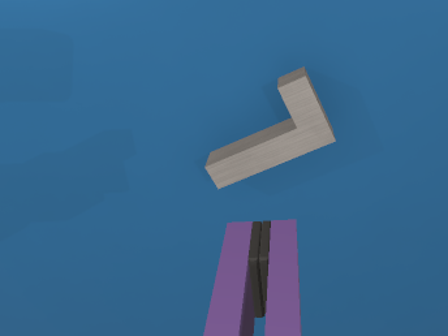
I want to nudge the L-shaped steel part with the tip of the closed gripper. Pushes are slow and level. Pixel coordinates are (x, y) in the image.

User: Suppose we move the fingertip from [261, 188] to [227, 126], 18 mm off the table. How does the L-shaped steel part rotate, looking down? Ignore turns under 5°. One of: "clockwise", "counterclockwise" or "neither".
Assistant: clockwise
